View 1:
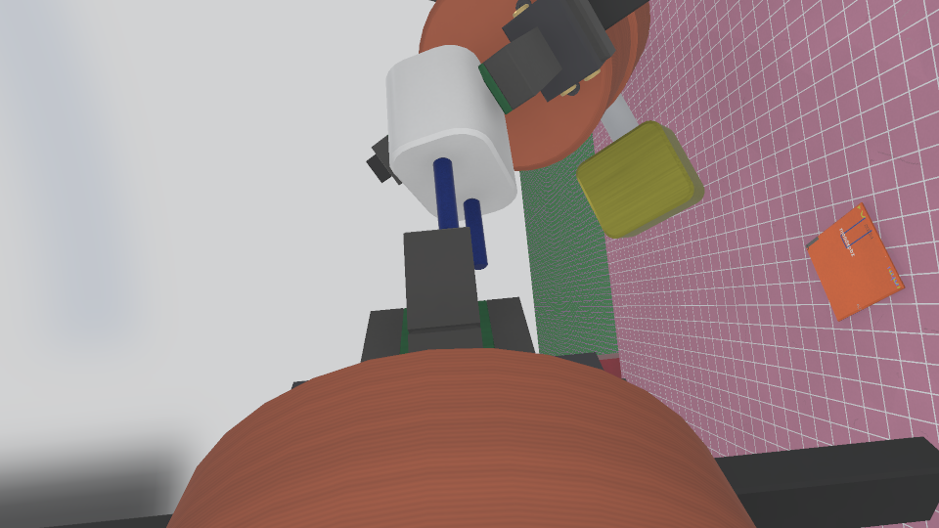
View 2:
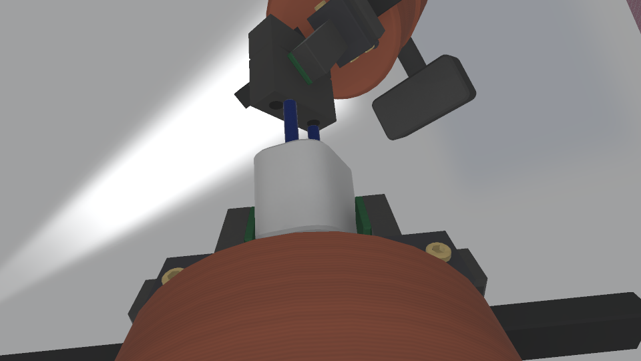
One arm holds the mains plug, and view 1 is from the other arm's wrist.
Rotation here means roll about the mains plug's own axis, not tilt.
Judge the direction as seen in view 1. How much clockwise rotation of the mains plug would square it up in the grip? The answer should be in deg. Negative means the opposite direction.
-21

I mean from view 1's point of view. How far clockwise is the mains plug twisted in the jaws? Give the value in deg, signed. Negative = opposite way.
+21

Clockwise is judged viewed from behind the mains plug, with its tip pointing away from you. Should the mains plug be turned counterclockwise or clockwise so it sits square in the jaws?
Clockwise
